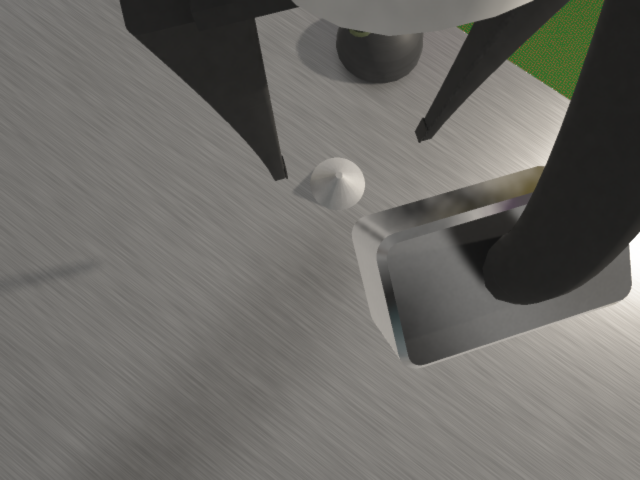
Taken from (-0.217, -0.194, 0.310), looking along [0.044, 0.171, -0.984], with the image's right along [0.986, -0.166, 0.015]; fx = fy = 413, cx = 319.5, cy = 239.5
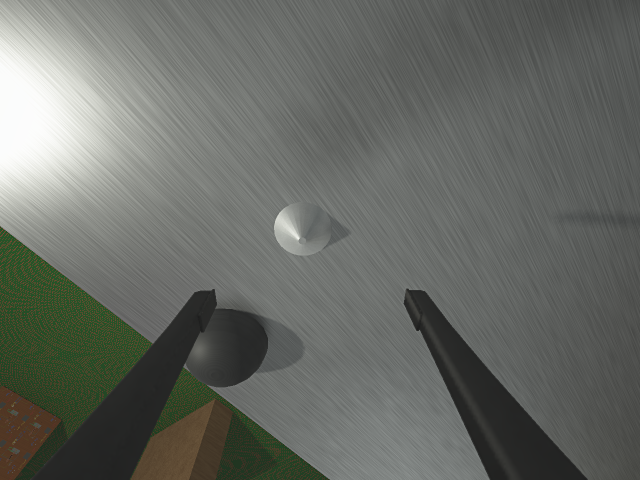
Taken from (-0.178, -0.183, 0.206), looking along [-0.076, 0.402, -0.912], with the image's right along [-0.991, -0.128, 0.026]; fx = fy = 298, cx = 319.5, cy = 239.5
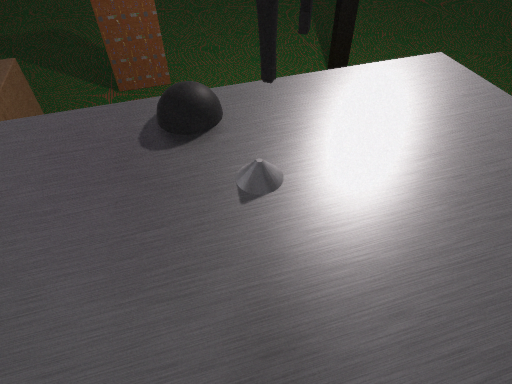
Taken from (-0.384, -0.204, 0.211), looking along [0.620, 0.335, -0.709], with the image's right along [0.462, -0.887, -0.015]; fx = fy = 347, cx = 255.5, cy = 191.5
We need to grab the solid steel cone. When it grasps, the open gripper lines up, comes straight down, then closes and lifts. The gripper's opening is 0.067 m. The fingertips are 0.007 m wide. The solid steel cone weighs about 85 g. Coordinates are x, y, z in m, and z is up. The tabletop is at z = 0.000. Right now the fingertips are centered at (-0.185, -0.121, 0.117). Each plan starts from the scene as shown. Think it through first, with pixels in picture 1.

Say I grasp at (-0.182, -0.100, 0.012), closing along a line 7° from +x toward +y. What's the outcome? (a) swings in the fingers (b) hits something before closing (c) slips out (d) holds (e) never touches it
Open fingertips: (296, 192) and (381, 169)
Their height above the table: 0.012 m
Way in: clear.
The fingers overlap it by 0.008 m from their tips.
They meet a corner or a slope.
That's too steep for friction to hold.
Answer: c

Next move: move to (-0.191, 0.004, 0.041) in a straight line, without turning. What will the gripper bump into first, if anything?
Path of the gripper's tip: (352, 154) to (304, 34)
Height above the table: 0.117 m to 0.041 m
Nothing is in the way.
Answer: Nothing
